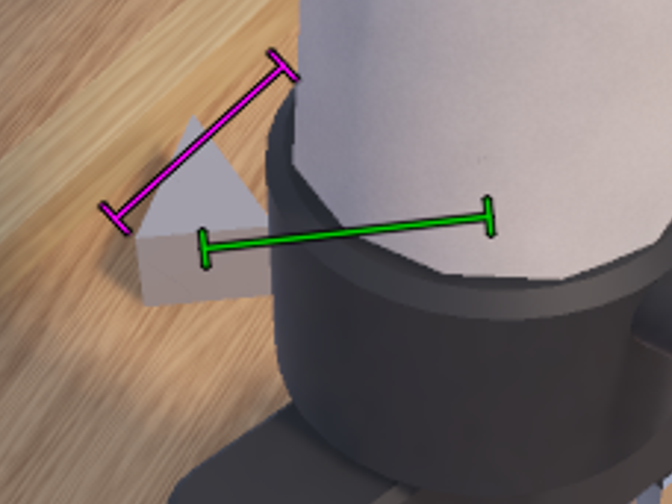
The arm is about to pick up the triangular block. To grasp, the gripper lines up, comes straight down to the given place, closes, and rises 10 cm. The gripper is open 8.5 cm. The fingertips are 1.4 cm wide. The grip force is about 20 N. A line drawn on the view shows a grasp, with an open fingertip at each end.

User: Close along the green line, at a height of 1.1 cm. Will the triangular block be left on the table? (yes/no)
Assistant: yes
